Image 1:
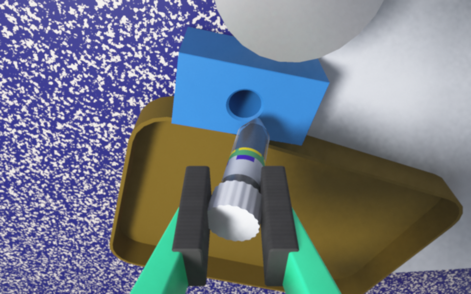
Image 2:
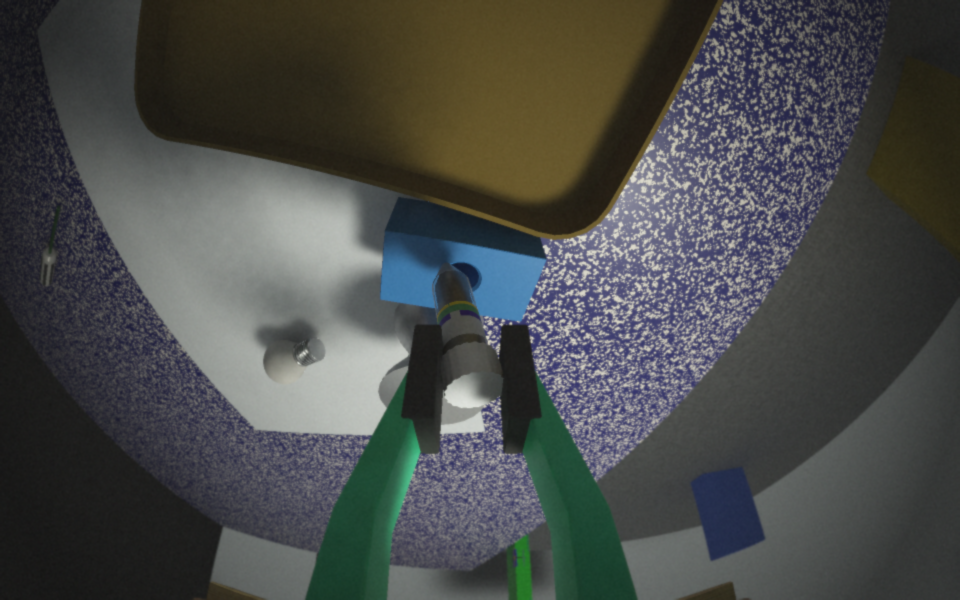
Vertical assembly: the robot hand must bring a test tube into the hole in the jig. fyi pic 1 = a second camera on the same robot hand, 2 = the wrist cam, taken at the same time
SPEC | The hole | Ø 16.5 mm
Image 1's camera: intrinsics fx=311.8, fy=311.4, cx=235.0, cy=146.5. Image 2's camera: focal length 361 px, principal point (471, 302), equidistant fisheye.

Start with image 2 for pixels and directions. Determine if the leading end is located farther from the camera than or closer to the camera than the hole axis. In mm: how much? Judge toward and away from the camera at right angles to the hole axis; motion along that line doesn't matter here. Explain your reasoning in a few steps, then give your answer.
Image 2: leading end at (446, 266), hole at (460, 278)
Image 1: leading end at (257, 120), hole at (245, 105)
Let g be the gap along the axis, d the offset away from image 2's camera, and s the offset to the right in image 2
s ≈ -7.0 mm
In image 2 it looks -5.3 mm out along the axis: 0.61 g + 0.8 d + 0.03 s = -5.3
In image 1 it looks 8.0 mm out along the axis: 0.53 g - 0.84 d - 0.12 s = 8.0
Solving: g = 1.6 mm, d = -7.5 mm
So: 7.5 mm closer
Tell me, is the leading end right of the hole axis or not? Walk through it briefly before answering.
Leading end at (446, 266), hole at (460, 278)
Gap along the axis ≈ 1.5 mm
Pushed straight in, it lands at (446, 264)
Its miss has a component of 15.5 px left
Scale that way ≈ 2.22 px/mm
Offset = 15.5 / 2.22 = 7.0 mm
So: No
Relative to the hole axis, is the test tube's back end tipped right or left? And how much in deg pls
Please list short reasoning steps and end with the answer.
Leading end at (446, 266)
50 mm back along its center line: (466, 351)
If it were straight, that would be at (438, 352)
The difference has a component of 27.8 px right
At about 2.96 px/mm, that's 27.8 / 2.96 = 9.4 mm
Its back end leans asin(9.4 / 50) = 11° that way, so its leading end points left
So: 11° right
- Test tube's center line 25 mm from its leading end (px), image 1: (249, 150)
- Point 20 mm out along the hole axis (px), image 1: (246, 129)
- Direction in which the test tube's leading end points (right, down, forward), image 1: [0.19, -0.61, 0.77]
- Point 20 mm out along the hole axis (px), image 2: (459, 308)
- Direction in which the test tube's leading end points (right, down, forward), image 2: [-0.19, -0.65, 0.73]
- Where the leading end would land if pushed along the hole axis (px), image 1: (257, 119)
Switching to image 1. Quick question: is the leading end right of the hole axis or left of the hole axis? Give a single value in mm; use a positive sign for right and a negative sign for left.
5.6
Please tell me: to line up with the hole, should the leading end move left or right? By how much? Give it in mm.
5.6 mm left
